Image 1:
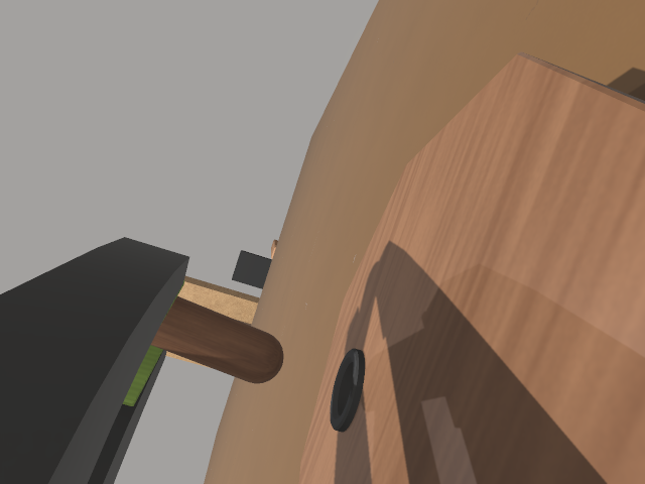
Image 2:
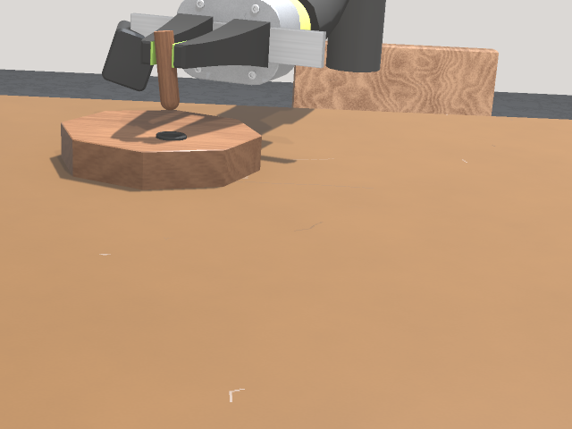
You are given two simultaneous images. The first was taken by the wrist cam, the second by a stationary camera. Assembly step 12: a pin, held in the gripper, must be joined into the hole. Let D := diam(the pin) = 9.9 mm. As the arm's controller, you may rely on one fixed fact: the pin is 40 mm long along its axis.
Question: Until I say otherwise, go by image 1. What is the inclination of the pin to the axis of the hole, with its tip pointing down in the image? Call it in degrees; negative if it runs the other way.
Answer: 5

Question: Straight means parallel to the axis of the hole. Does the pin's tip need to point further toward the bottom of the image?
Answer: No

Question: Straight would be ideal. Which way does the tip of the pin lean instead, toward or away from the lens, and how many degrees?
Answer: Away from the lens, 5°

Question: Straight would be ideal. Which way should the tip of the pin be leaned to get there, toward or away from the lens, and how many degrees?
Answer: Toward the lens, 5°
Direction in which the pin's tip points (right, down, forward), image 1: [0.89, 0.41, 0.18]
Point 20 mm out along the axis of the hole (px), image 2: (172, 95)
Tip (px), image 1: (281, 366)
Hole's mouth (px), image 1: (342, 387)
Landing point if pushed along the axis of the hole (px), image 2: (170, 134)
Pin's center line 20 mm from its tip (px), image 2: (167, 70)
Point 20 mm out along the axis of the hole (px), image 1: (244, 360)

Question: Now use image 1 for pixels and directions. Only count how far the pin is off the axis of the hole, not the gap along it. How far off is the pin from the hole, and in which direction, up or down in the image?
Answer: 1 mm up

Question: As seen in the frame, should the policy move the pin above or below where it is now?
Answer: Below

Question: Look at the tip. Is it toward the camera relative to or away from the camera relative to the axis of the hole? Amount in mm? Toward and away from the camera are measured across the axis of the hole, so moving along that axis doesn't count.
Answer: Away, 1 mm
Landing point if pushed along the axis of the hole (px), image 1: (342, 383)
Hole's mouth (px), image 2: (171, 134)
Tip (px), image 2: (170, 110)
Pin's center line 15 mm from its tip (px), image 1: (209, 337)
